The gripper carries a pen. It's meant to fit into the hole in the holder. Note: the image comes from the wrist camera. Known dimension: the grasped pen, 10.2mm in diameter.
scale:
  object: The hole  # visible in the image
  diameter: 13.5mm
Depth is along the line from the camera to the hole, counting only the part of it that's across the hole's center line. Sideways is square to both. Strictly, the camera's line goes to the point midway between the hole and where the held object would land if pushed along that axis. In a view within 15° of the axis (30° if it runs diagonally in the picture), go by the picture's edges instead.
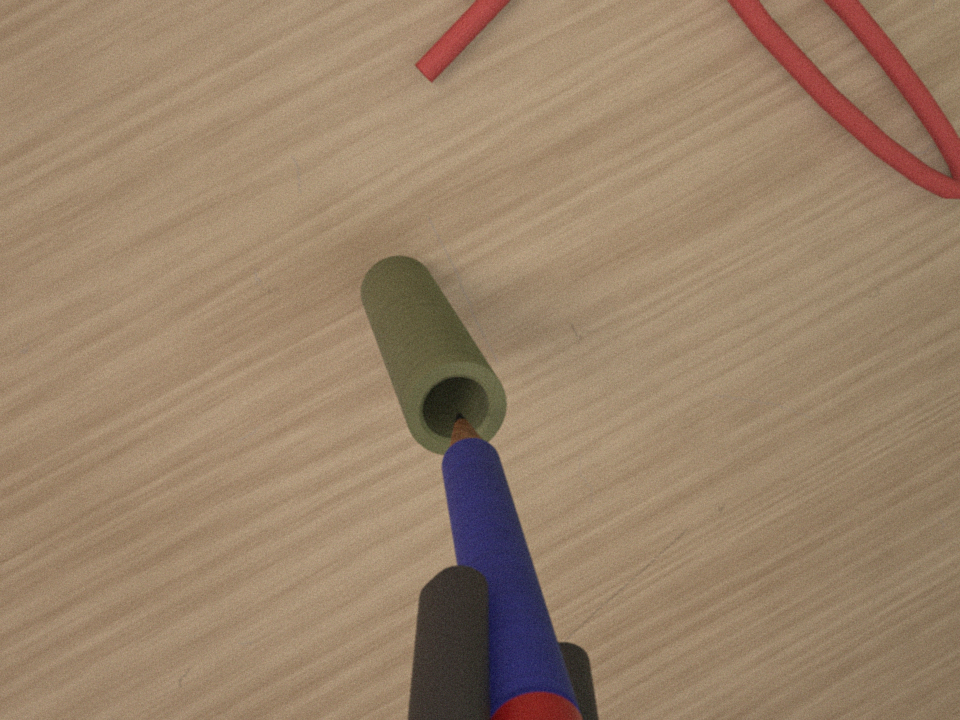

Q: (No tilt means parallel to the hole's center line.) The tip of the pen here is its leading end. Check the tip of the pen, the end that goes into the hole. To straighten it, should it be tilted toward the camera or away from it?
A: Toward the camera
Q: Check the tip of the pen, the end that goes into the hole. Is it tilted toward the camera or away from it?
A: Away from it
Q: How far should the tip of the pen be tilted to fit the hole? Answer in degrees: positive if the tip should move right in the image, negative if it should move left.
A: -4.8°
